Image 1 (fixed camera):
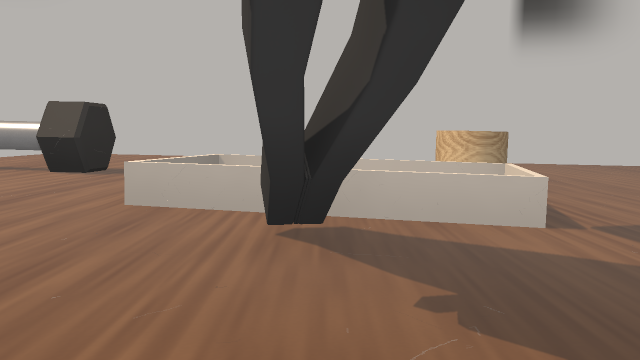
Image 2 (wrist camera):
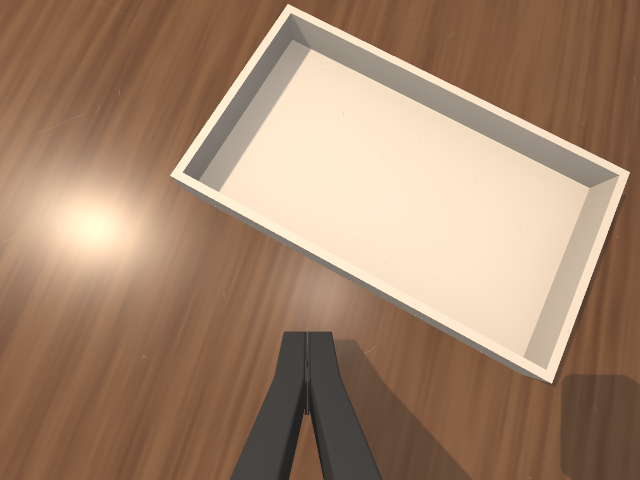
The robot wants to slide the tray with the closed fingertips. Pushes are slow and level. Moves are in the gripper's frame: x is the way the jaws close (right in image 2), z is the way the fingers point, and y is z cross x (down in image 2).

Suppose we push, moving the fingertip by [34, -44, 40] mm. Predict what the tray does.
It slides along with almost no turn.
